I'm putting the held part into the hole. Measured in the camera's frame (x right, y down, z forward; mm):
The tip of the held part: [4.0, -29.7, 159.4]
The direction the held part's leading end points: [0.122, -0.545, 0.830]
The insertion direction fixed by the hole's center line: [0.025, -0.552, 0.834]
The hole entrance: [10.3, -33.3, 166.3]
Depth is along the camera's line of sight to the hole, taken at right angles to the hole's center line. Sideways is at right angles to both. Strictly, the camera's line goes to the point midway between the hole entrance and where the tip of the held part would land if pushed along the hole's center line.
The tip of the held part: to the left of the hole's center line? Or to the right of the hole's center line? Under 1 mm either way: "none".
Left

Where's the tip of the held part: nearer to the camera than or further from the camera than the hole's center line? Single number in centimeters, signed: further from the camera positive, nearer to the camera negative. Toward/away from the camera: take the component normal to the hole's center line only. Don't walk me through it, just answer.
-0.1

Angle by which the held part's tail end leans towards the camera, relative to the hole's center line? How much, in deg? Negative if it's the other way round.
0.5

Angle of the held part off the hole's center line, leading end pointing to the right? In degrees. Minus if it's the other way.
5.6
